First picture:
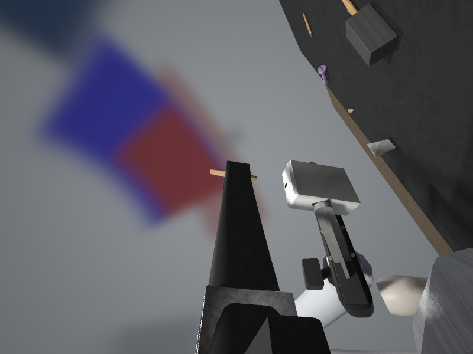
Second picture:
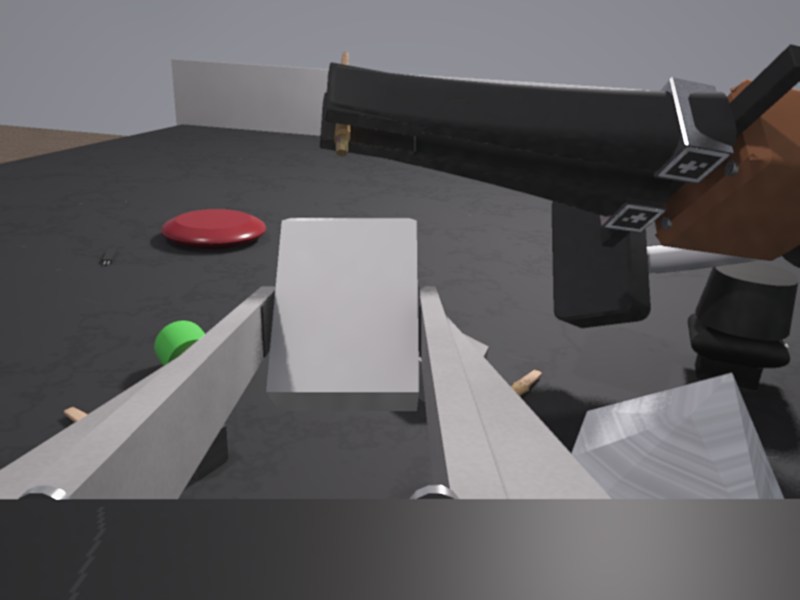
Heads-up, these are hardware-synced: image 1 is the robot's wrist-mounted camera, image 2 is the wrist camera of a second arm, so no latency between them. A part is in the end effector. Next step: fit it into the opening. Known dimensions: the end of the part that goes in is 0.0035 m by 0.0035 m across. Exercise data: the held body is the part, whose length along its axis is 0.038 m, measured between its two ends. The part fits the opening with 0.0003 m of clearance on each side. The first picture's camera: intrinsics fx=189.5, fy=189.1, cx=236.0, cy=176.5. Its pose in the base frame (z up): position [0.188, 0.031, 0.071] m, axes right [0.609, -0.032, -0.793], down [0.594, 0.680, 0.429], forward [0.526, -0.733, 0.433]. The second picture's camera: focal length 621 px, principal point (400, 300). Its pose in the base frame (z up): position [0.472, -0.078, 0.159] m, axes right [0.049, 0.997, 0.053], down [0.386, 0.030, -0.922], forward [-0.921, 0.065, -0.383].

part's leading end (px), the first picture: (256, 178)
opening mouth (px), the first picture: (285, 185)
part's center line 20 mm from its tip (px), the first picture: (232, 174)
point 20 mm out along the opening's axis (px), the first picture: (262, 181)
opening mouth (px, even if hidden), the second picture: (350, 224)
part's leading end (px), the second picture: (341, 153)
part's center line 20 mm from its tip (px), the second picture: (343, 101)
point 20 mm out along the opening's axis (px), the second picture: (352, 167)
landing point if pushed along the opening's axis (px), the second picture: (338, 224)
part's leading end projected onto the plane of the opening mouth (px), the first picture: (285, 182)
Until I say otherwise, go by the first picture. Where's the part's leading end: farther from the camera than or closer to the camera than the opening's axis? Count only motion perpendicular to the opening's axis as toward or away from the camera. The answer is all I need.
farther
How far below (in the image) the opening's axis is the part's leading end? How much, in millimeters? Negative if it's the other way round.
-2
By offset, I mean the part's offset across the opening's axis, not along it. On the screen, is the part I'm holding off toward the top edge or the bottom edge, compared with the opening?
top
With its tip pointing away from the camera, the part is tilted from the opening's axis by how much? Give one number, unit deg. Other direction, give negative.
-1
